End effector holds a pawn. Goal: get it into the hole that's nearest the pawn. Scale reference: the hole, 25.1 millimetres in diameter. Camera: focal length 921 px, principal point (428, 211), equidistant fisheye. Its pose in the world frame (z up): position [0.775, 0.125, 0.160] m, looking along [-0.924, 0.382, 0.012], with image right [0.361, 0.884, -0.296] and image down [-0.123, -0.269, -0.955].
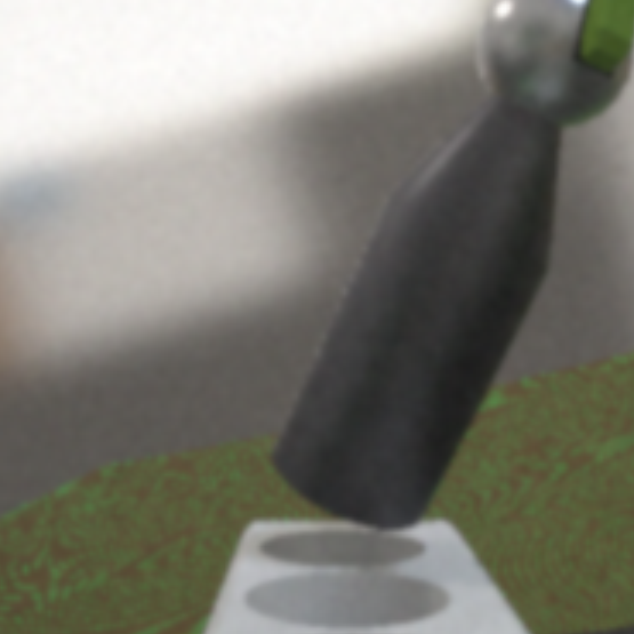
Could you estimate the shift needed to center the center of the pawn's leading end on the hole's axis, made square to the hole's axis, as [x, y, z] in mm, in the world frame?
[-3.5, 0.3, -0.1]
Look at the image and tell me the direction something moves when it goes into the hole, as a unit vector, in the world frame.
[0.00, -0.32, -0.95]
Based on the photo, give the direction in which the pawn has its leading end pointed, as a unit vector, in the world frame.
[-0.35, -0.58, -0.73]
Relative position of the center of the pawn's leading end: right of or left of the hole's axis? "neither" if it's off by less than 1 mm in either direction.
neither
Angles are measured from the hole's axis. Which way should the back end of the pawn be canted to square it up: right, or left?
It should be canted left.
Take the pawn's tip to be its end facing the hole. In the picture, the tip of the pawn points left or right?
left
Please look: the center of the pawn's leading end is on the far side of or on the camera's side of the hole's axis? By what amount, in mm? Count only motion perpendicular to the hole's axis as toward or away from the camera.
Can't tell exactly from this view: probably between 8.0 mm to the camera's side and 2.0 mm to the far side. A closer look or another angle would help.
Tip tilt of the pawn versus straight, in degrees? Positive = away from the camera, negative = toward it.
+16°
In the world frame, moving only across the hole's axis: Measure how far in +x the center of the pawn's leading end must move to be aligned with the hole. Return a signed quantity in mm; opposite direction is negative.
-3.5
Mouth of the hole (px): (342, 547)
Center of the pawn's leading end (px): (346, 485)
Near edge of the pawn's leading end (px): (337, 518)
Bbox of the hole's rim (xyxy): [259, 529, 426, 567]
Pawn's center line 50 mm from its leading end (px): (497, 172)
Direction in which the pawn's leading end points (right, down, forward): [-0.42, 0.90, 0.09]
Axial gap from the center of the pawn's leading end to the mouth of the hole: 10.1 mm
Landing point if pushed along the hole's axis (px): (346, 552)
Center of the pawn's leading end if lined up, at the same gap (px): (342, 481)
